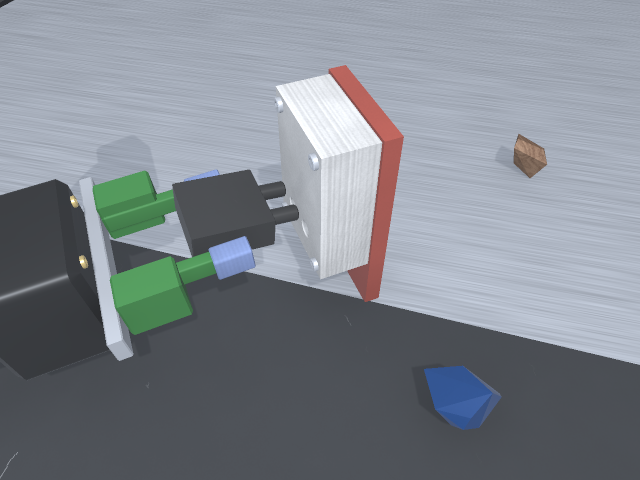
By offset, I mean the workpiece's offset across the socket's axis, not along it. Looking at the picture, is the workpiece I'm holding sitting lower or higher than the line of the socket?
higher
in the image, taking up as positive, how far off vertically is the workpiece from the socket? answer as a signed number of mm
+9 mm
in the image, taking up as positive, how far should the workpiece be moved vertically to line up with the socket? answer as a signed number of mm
-9 mm
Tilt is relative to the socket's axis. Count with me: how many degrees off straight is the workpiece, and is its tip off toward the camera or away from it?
5 degrees, away from the camera.
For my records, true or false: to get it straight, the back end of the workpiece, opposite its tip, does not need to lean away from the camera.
False
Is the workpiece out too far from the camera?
No
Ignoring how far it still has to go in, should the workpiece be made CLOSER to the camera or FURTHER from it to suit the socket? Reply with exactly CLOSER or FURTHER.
FURTHER
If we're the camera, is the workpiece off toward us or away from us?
toward us
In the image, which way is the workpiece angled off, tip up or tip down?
Tip down
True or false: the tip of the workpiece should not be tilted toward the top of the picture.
False
